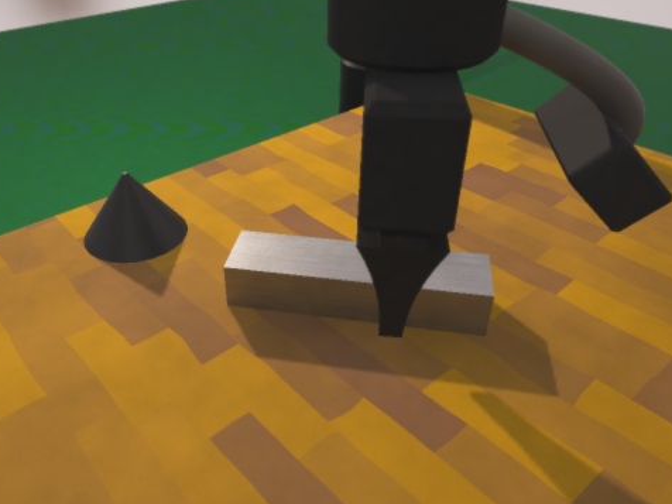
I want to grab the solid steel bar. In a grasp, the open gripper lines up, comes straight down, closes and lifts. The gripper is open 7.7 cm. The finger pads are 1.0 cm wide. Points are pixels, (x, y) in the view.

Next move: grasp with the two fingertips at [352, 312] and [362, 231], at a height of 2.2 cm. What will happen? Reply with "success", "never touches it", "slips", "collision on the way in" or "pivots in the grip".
success
